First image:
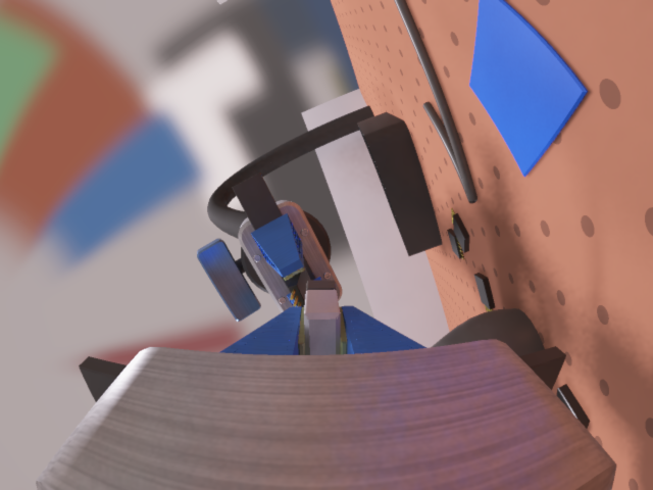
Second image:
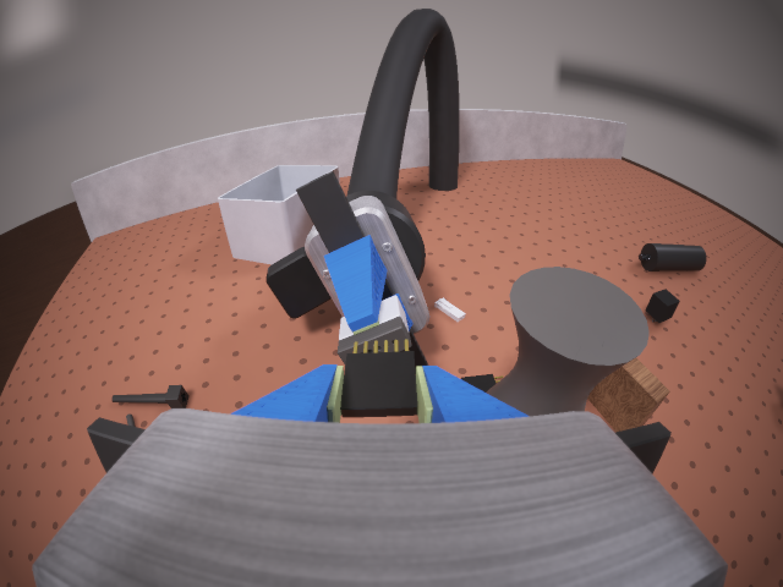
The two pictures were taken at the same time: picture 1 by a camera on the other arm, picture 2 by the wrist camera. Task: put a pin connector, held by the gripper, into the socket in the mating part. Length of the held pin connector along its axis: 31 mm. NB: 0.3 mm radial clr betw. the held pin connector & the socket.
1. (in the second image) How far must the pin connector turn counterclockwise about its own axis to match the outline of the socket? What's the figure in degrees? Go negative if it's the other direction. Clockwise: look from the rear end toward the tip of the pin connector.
20

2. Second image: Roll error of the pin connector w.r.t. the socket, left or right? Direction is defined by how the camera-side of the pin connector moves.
right

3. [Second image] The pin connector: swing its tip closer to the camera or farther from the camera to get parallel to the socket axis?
farther

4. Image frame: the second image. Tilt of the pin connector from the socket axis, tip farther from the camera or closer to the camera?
closer
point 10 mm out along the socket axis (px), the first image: (321, 302)
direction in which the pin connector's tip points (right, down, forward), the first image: [-0.08, 0.34, -0.94]
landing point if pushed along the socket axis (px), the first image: (297, 327)
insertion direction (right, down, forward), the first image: [0.02, 0.23, -0.97]
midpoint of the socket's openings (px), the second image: (374, 350)
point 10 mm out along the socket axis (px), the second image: (375, 365)

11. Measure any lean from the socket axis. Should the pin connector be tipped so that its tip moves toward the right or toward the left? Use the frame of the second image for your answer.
Its tip should move toward the left.

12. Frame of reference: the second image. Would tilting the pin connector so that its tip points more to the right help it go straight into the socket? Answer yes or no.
no
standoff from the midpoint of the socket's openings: 11.4 mm
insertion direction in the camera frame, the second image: [-0.06, -0.43, 0.90]
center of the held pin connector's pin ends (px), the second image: (381, 341)
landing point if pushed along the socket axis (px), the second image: (379, 324)

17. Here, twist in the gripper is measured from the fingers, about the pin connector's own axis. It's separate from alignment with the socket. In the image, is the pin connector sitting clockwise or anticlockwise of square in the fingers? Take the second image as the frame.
anticlockwise
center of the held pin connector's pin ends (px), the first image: (299, 314)
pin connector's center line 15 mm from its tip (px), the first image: (303, 297)
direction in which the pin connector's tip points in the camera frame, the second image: [0.01, -0.55, 0.84]
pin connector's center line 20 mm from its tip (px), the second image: (379, 385)

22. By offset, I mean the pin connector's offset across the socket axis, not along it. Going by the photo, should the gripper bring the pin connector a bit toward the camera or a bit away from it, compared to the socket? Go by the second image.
A bit away from the camera, 11.7 mm.

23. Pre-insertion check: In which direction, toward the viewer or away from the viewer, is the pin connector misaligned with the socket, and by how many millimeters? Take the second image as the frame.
Toward the viewer, 11.7 mm
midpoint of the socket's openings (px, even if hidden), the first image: (321, 312)

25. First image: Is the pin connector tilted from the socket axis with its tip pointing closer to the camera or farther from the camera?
farther

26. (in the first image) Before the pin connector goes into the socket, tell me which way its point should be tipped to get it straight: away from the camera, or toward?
Toward
